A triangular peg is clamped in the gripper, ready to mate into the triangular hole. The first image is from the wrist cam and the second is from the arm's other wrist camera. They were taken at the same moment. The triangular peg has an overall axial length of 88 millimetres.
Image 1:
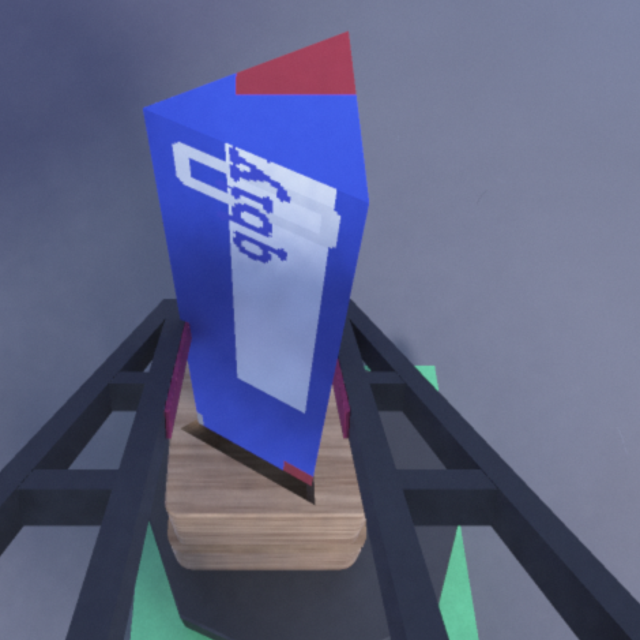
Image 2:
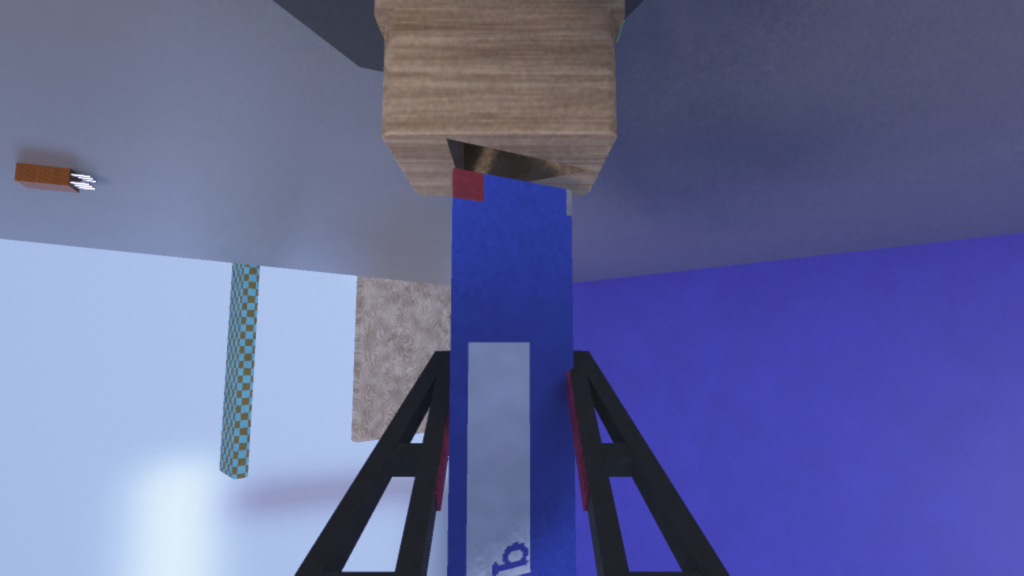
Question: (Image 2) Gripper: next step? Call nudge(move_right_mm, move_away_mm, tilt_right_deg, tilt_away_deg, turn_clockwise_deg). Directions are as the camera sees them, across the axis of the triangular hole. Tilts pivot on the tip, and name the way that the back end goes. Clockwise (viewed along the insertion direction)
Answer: nudge(0.9, 0.5, 0, 0, 0)
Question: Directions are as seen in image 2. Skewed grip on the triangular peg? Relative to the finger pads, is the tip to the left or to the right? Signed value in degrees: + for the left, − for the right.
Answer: 0
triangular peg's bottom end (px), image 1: (271, 422)
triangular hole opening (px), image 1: (267, 428)
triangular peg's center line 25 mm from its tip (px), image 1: (274, 369)
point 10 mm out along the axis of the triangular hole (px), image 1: (268, 410)
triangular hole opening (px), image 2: (501, 170)
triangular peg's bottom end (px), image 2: (497, 190)
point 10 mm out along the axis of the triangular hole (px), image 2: (501, 215)
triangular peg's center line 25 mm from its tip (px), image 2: (496, 307)
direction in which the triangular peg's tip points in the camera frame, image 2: [0.00, -0.99, 0.11]
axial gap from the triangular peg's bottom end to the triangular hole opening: 5 mm
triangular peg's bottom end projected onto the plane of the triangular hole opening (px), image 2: (497, 169)
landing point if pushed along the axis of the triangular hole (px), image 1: (271, 430)
